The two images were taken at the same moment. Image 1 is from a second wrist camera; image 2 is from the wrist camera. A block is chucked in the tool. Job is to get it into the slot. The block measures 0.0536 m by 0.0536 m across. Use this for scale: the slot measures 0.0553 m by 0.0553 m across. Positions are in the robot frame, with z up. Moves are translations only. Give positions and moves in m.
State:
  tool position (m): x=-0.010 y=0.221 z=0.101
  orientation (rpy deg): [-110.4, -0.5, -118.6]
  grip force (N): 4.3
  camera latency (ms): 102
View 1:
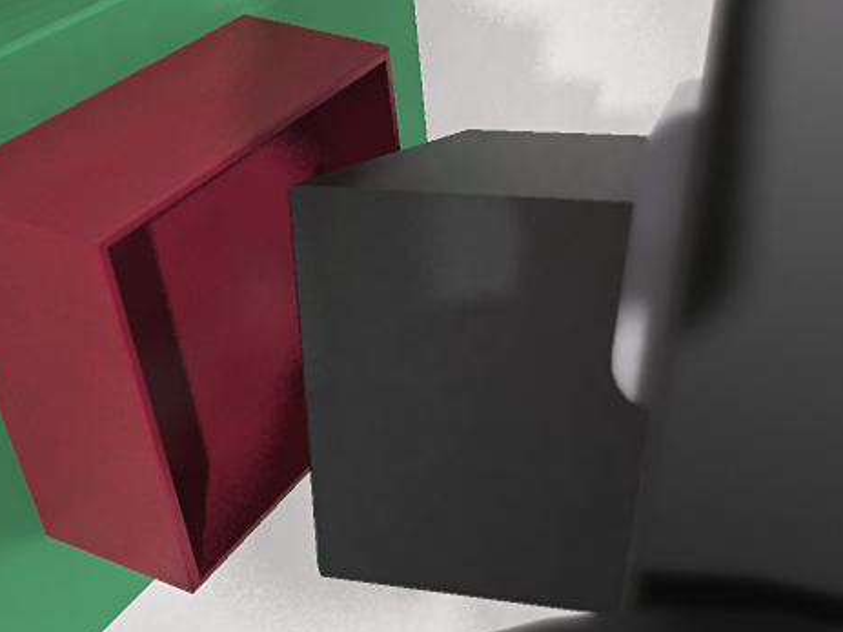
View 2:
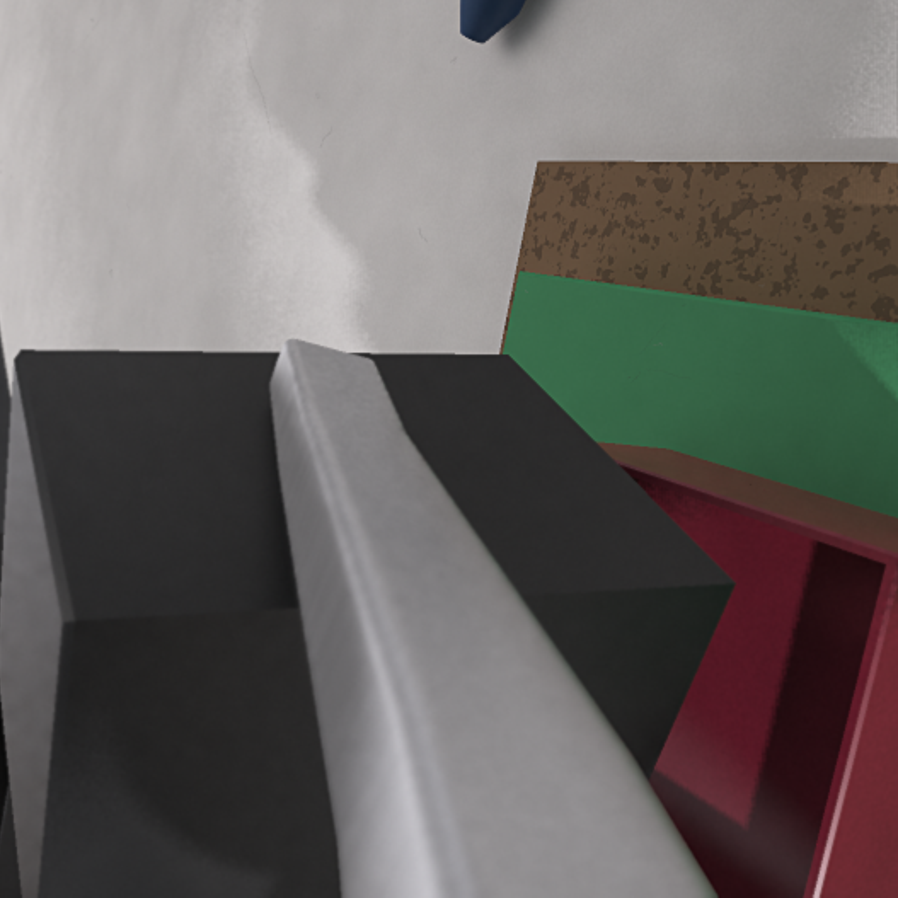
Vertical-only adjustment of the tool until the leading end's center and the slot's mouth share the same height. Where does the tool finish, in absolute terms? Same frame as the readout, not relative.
x=-0.010 y=0.221 z=0.092
